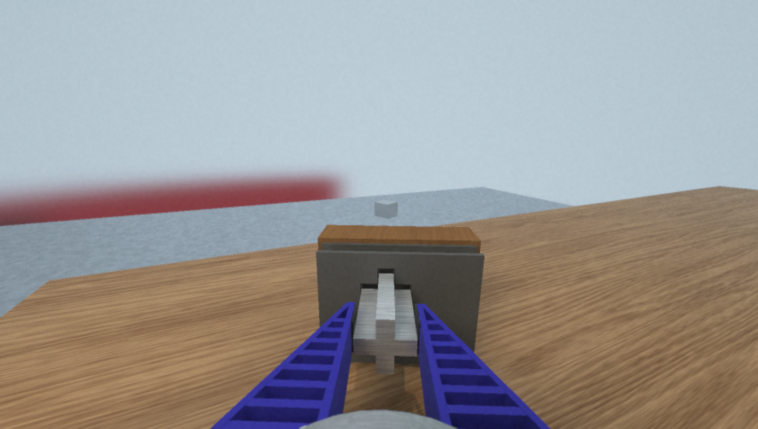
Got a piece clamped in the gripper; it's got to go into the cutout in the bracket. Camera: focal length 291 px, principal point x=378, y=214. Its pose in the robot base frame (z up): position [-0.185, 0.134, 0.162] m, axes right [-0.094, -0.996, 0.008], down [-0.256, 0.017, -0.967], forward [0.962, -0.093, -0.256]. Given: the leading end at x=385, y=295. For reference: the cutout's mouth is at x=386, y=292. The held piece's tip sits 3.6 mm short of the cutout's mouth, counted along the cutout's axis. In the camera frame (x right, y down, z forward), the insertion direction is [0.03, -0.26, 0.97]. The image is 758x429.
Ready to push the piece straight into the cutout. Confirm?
Yes. It's lined up and straight, so push it straight in.
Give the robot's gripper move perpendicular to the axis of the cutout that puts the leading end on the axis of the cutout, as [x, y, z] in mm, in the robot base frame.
[0.0, 0.0, 0.1]
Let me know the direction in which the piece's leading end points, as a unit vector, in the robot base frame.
[0.99, -0.12, 0.00]
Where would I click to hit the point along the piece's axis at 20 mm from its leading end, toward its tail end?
x=385, y=316
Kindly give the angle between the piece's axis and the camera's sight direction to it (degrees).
30
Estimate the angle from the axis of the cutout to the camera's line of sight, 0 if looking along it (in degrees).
30
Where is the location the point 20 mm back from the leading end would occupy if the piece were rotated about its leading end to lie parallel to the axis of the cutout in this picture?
x=385, y=316
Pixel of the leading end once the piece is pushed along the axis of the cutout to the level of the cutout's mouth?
x=386, y=292
